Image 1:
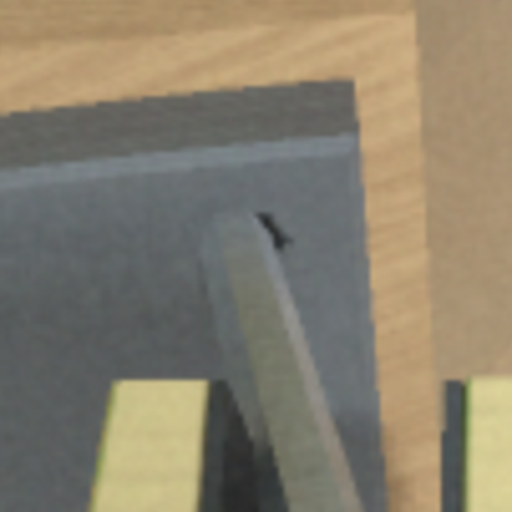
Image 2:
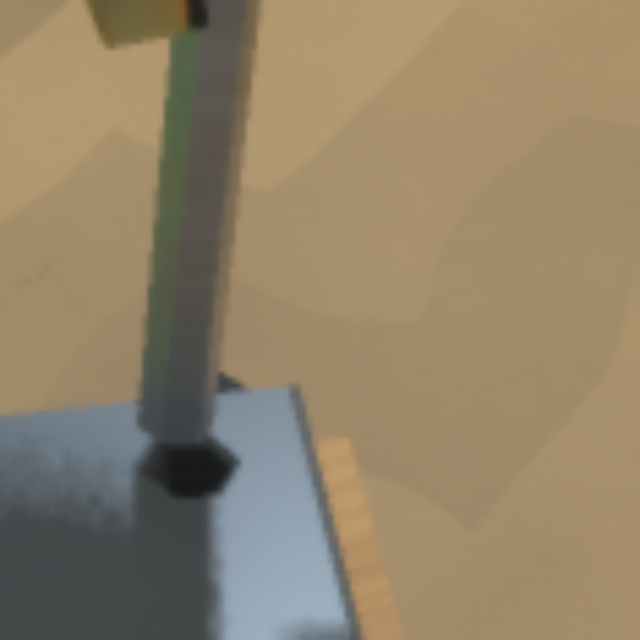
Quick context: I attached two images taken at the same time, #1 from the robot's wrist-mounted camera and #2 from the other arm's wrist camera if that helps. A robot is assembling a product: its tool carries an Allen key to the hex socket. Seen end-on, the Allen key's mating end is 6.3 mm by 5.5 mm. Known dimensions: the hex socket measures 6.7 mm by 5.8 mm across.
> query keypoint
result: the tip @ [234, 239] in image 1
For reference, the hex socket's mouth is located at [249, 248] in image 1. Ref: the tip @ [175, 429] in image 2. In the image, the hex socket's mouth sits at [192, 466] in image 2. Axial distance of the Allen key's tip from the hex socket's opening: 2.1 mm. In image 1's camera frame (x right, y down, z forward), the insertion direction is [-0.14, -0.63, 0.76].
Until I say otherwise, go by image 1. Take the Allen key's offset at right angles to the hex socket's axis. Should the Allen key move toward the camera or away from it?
away
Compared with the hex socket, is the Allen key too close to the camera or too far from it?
Too close
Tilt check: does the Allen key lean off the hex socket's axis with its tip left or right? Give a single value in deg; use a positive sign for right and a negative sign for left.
-6
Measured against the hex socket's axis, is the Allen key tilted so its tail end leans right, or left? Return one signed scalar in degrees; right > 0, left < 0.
6
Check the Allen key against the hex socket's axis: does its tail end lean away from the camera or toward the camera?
Toward
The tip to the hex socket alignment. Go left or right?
Right
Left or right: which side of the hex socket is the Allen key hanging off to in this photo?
left
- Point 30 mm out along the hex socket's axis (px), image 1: [249, 445]
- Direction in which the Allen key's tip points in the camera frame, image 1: [-0.25, -0.50, 0.83]
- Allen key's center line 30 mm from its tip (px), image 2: [208, 91]
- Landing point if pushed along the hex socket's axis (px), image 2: [175, 448]
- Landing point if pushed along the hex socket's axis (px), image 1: [234, 227]
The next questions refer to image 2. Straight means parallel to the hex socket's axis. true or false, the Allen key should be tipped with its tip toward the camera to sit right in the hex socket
false
